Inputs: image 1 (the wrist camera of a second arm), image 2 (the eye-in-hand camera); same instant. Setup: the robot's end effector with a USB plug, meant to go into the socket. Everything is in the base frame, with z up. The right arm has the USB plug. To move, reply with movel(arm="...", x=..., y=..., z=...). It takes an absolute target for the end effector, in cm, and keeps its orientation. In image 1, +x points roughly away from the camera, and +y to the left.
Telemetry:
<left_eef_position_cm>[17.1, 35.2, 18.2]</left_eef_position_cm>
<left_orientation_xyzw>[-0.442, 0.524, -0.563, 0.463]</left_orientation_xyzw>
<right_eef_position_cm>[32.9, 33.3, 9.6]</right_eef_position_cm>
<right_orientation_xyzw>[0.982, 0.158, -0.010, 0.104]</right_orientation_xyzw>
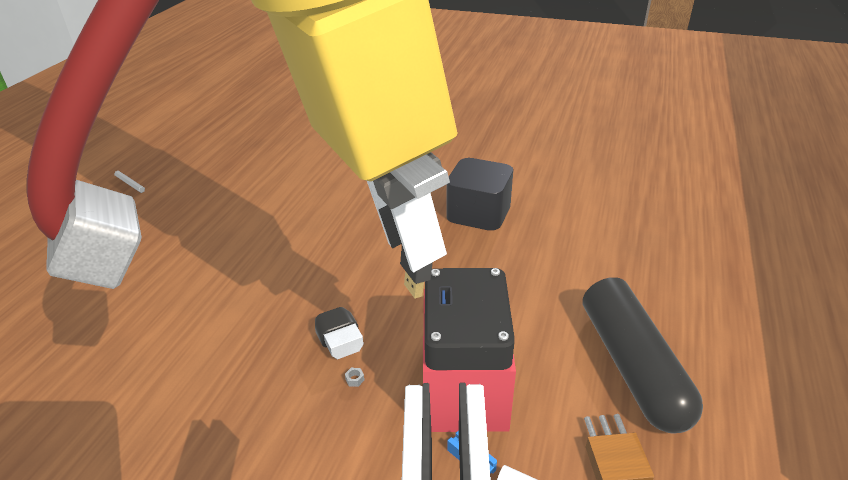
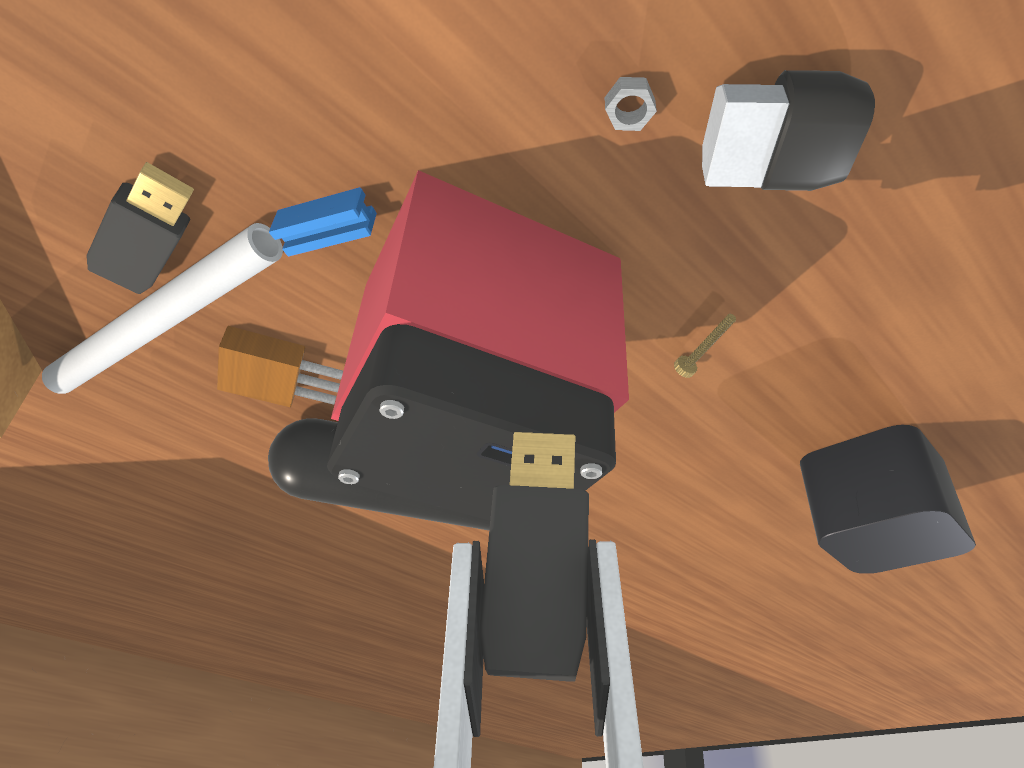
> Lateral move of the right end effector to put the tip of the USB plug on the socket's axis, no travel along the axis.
movel(arm="right", x=32.6, y=31.7, z=9.6)
